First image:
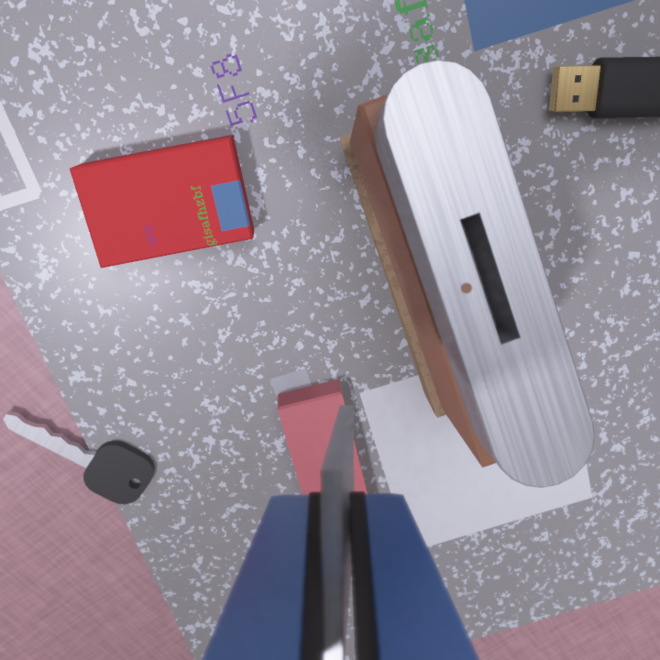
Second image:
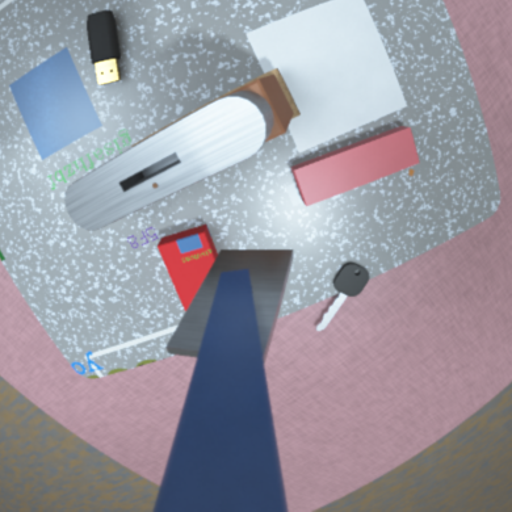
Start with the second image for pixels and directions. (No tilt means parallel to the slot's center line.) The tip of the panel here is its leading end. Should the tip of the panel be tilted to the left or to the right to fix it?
The tip should be tilted to the left.
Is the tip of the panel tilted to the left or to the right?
The tip is tilted to the right.
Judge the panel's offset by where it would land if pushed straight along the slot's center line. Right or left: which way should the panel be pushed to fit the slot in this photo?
It should be pushed to the left.
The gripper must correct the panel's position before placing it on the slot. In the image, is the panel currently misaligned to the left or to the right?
To the right
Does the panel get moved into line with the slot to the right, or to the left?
left
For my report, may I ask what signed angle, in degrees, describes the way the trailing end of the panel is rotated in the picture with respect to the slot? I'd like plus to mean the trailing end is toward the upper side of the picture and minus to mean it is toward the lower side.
-5°
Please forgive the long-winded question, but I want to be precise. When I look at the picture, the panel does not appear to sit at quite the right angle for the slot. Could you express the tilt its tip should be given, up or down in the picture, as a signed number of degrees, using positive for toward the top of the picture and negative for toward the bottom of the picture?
-5°
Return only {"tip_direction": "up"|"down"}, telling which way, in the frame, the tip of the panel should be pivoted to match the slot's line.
{"tip_direction": "down"}
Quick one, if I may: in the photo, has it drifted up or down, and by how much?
Down, 21.7 mm
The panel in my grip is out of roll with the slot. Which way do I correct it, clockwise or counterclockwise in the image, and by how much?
Counterclockwise, by 19°.
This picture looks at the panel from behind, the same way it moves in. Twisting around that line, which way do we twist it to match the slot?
Counterclockwise.
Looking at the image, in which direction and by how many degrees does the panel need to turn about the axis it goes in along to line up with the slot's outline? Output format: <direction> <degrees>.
counterclockwise 19
